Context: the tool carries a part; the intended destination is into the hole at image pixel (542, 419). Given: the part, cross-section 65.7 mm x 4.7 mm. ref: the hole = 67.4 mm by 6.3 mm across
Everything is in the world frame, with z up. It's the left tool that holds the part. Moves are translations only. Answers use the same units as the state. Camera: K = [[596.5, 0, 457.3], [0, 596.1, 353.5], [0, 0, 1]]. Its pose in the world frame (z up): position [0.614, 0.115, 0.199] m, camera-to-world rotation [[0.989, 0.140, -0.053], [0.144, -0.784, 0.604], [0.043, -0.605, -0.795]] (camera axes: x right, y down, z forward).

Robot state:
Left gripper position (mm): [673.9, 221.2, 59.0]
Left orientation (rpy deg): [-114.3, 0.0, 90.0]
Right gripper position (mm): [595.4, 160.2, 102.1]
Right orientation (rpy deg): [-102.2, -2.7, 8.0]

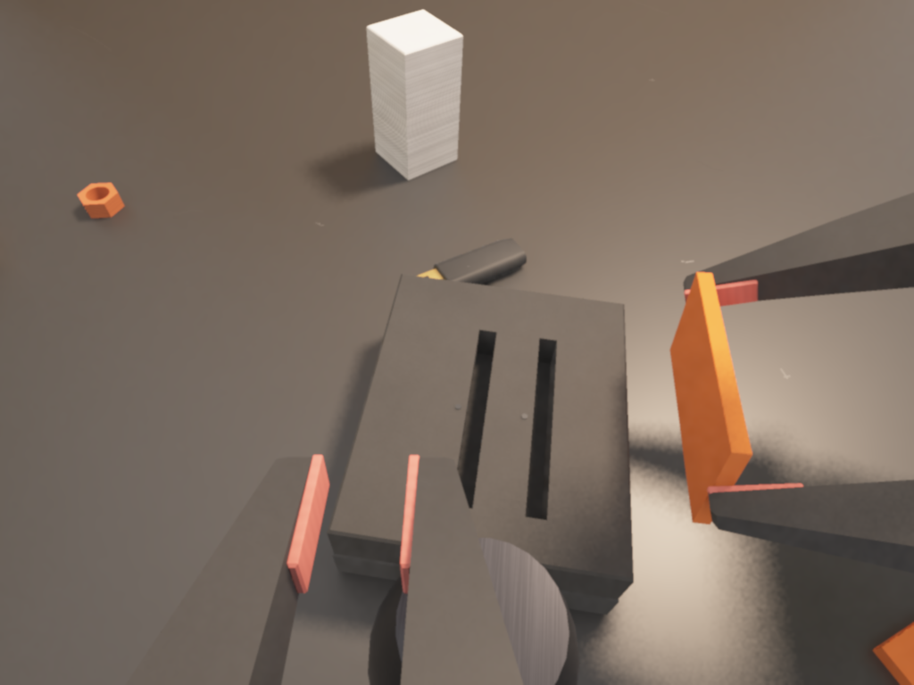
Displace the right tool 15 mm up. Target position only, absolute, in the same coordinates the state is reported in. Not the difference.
[595.4, 160.2, 117.1]
